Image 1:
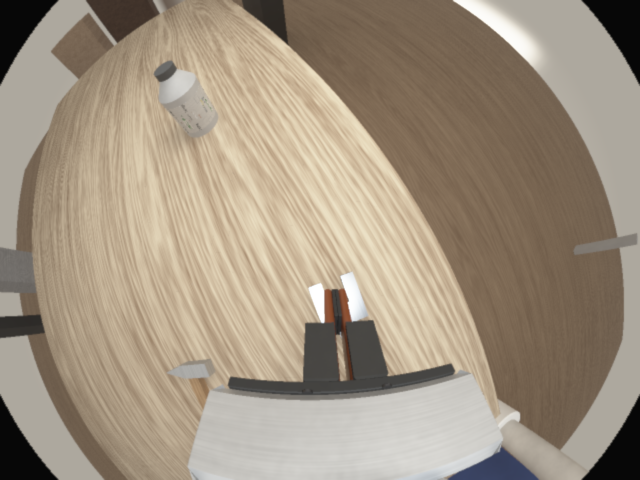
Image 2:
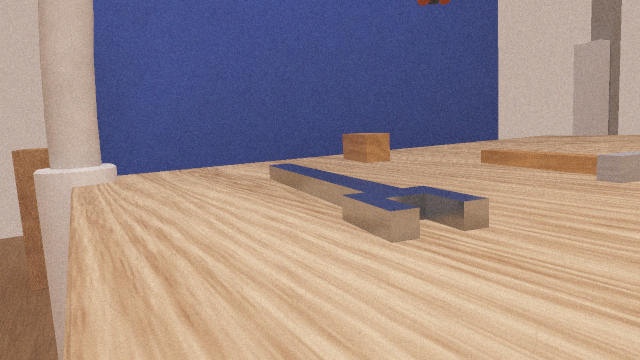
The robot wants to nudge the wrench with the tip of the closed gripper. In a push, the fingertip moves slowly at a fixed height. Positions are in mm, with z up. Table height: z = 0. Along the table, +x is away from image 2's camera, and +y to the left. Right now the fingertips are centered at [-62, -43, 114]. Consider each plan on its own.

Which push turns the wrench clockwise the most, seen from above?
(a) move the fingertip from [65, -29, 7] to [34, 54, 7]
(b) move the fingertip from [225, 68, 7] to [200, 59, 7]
(a)

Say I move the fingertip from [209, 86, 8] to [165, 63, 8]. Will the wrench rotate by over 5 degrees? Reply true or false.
false

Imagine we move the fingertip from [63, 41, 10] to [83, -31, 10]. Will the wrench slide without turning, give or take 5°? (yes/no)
no

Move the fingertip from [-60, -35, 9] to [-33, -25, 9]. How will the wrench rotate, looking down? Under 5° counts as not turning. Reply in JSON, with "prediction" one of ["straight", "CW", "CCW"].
{"prediction": "straight"}

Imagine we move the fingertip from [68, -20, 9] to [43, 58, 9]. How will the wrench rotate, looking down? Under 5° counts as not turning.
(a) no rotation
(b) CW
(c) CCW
c

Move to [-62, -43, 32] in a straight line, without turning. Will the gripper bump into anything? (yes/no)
no

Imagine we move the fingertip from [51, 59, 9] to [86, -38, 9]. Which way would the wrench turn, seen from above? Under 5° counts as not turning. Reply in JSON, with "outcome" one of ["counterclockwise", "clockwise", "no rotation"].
{"outcome": "clockwise"}

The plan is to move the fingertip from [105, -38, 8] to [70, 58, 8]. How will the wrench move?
It slides, and turns counterclockwise by about 25° (seen from above).
